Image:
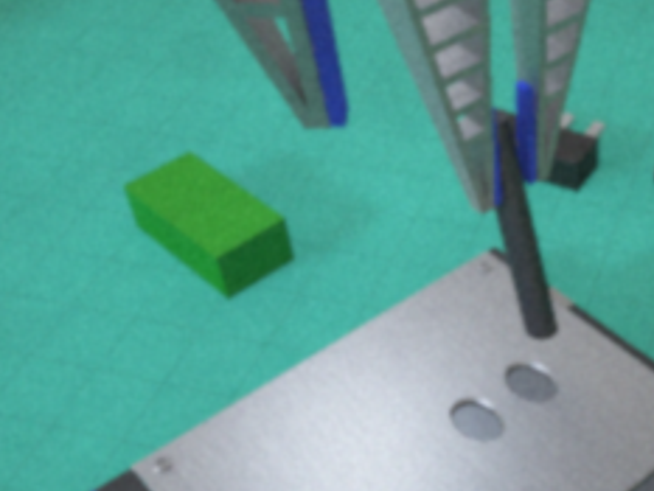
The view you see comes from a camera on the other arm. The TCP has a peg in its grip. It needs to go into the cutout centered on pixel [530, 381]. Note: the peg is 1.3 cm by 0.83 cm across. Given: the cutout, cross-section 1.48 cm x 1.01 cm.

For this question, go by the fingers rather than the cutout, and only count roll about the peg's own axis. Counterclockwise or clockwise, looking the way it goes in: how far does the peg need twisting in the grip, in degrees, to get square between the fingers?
counterclockwise, 23 degrees
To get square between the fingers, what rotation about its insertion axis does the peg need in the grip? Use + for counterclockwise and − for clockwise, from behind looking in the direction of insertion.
23°
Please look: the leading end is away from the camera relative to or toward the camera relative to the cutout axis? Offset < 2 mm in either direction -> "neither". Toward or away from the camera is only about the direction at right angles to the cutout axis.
Away
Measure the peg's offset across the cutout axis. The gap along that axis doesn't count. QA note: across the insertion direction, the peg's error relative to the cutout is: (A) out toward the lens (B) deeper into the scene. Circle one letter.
B
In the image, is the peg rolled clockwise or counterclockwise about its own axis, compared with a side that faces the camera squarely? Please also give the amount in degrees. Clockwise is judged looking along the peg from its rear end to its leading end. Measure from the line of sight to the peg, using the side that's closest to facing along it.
Counterclockwise, 11 degrees
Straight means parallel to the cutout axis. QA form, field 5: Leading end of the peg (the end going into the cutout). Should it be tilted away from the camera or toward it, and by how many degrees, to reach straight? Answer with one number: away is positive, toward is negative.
16°
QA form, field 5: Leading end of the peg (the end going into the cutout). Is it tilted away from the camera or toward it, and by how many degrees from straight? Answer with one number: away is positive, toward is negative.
-16°
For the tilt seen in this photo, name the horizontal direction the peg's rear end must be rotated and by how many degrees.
Right, 10°
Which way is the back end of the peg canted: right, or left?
It's canted left.
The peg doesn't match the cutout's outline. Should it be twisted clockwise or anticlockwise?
anticlockwise
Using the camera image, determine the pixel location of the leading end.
[541, 328]
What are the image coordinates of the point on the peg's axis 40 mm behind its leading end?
[505, 183]
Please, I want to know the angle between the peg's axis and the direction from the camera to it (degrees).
61 degrees
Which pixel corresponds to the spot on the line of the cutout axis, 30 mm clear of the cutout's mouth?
[526, 295]
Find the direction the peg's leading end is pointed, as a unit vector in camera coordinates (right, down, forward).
[0.20, 0.87, 0.46]
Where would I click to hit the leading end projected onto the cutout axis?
[529, 347]
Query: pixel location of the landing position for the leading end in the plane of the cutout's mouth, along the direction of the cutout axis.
[542, 362]
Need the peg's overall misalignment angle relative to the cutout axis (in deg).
18 degrees
